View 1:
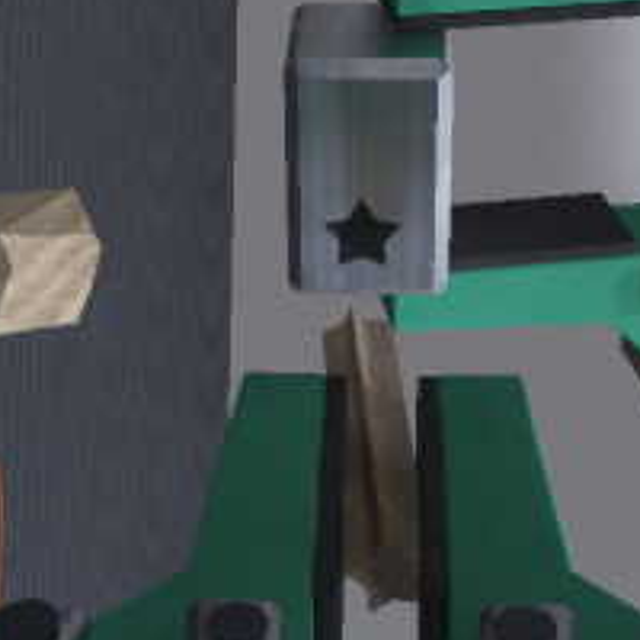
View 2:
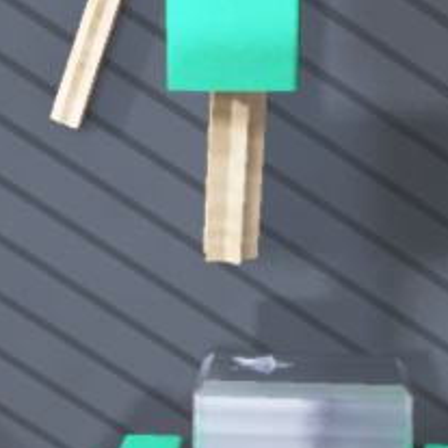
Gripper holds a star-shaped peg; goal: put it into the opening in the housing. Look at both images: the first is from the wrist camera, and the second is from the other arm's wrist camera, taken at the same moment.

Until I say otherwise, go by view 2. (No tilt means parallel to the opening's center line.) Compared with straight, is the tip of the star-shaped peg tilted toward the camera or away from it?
The tip is tilted 5° away from the camera.
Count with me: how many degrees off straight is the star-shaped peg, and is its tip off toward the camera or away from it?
5 degrees, away from the camera.
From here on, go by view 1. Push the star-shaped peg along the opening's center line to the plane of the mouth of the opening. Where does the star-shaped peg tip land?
(359, 270)
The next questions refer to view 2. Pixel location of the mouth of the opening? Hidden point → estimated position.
(259, 364)
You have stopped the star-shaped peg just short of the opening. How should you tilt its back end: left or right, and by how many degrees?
Left, 2°
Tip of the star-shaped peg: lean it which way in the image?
Right
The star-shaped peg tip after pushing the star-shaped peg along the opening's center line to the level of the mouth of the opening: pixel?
(227, 363)
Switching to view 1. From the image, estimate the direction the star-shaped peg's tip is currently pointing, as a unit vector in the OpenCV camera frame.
[-0.04, -0.42, 0.91]
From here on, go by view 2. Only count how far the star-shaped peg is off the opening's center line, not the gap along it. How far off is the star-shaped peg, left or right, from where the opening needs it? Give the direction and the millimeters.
4.4 mm left
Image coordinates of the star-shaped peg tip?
(228, 256)
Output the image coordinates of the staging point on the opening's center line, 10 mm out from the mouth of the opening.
(260, 294)
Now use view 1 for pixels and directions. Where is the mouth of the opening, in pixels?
(361, 236)
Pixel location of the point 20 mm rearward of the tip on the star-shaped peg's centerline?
(370, 430)
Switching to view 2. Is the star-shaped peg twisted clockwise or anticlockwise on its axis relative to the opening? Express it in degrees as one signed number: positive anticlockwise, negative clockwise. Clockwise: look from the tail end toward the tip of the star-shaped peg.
9
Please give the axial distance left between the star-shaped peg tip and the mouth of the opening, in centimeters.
1.50
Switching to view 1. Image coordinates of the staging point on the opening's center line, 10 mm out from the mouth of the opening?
(360, 277)
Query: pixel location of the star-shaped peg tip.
(357, 335)
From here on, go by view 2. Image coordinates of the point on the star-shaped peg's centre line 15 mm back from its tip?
(233, 146)
